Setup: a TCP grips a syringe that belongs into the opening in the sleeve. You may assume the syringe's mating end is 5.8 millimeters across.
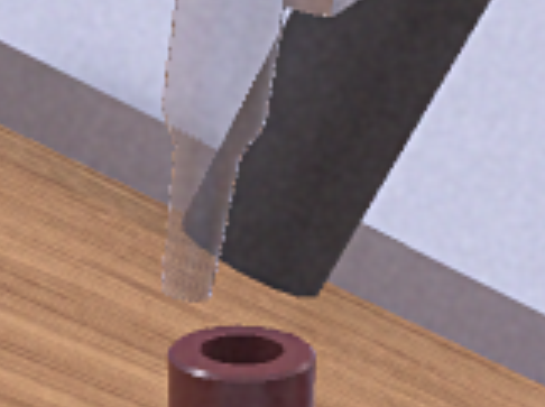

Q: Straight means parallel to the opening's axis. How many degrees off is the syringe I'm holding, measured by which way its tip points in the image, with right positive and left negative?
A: -8°
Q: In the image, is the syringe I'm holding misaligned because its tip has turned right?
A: No
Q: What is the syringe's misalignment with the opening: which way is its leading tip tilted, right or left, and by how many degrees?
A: Left, 8 degrees
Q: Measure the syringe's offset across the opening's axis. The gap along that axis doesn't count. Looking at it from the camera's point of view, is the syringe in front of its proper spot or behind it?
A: behind
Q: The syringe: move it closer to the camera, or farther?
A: Closer
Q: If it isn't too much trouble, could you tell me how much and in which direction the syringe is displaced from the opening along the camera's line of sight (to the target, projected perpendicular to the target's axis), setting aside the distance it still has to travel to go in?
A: 7.0 mm away from the camera
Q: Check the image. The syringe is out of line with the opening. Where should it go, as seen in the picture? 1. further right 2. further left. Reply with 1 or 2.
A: 1
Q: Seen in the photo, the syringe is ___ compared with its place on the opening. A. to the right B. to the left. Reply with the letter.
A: B
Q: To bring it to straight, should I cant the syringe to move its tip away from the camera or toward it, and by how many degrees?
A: Tip toward the camera, 4°
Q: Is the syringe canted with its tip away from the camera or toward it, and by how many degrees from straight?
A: Tip away from the camera, 4°
